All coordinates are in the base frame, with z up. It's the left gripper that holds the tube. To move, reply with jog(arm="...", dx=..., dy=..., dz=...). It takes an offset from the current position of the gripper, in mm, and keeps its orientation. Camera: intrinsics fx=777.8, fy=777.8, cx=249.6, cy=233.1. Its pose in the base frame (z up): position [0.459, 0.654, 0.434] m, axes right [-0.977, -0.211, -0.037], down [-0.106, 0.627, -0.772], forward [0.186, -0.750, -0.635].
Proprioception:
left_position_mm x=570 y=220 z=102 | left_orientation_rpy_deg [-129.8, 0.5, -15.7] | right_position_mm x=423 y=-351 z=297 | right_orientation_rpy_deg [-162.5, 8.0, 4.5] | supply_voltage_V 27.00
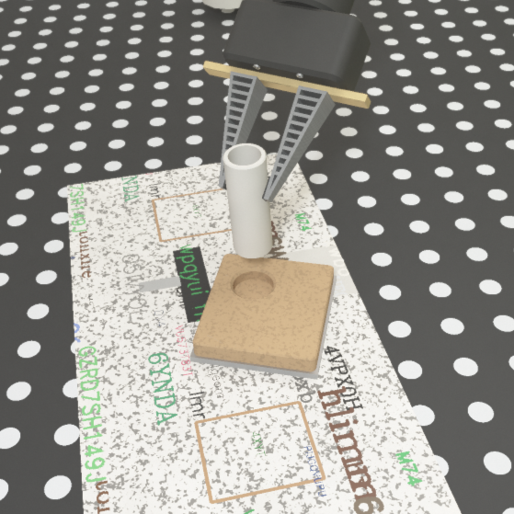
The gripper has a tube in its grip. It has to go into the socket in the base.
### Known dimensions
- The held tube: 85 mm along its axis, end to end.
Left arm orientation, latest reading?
[-129.8, 0.5, -15.7]
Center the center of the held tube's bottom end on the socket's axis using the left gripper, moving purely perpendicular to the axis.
jog(arm="left", dx=-1, dy=10, dz=0)
